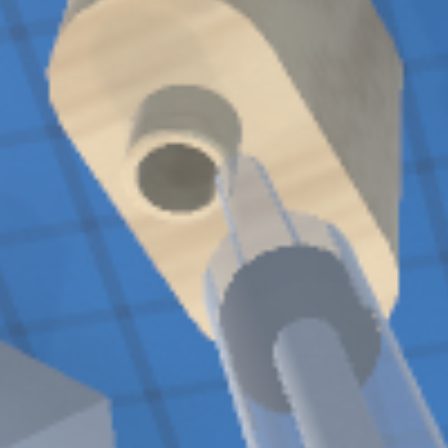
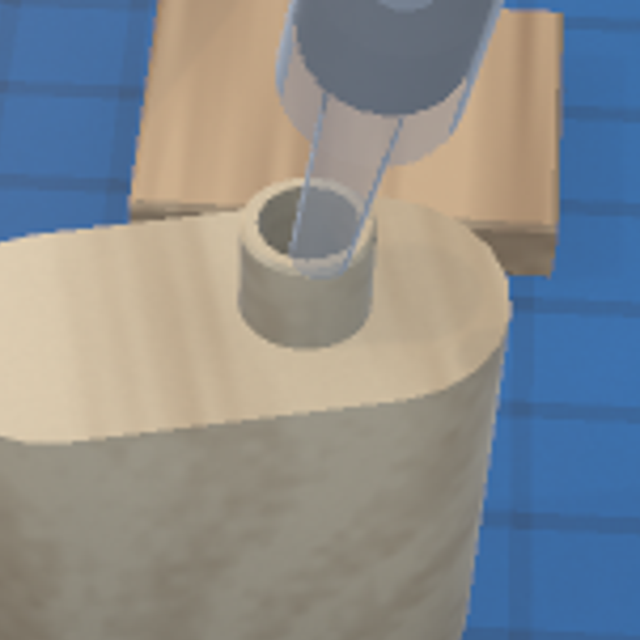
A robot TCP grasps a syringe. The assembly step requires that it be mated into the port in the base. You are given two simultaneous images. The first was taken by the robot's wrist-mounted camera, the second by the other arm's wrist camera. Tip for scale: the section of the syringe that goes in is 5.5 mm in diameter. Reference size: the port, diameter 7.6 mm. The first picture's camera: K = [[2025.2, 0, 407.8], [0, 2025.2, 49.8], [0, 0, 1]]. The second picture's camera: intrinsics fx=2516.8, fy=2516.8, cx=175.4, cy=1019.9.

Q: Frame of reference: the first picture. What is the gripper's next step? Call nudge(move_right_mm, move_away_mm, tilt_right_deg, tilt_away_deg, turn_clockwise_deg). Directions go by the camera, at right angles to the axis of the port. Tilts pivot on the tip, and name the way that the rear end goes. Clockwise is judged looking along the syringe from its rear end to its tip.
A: nudge(-5.4, 3.4, -11, 13, 0)
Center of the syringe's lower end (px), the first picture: (240, 177)
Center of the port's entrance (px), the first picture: (178, 178)
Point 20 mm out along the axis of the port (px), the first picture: (152, 320)
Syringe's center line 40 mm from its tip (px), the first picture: (328, 404)
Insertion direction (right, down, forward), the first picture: [0.01, -0.52, 0.86]
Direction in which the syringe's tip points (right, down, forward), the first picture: [-0.23, -0.34, 0.91]
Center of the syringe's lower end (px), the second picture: (320, 252)
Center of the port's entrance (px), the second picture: (308, 222)
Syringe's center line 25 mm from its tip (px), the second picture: (383, 42)
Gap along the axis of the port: 3.1 mm
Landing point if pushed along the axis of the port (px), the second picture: (318, 285)
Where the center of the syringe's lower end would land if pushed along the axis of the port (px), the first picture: (243, 157)

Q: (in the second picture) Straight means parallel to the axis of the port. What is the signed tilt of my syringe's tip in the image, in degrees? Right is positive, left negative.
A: -7°

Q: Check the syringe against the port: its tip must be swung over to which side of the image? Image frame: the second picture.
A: Right

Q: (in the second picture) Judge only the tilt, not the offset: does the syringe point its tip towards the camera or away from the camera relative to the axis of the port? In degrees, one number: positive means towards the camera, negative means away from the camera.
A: -16

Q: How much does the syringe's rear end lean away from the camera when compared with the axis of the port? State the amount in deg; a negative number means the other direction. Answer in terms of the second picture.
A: -16
